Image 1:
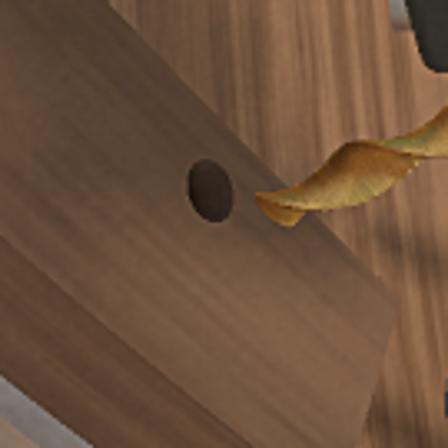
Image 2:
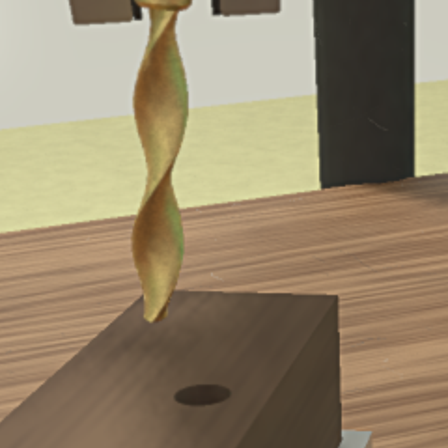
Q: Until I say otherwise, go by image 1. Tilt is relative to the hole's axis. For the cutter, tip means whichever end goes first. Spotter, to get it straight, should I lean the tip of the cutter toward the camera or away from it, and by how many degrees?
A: Away from the camera, 4°

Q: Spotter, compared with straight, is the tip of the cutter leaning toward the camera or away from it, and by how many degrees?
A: Toward the camera, 4°

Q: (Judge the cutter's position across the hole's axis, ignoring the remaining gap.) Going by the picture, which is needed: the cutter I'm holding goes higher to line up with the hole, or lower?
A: higher

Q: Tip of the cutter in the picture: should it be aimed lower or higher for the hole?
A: higher

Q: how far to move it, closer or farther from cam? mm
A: farther, 3.0 mm

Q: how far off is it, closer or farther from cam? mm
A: closer, 3.0 mm

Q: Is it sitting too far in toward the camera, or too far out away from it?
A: Too far in toward the camera
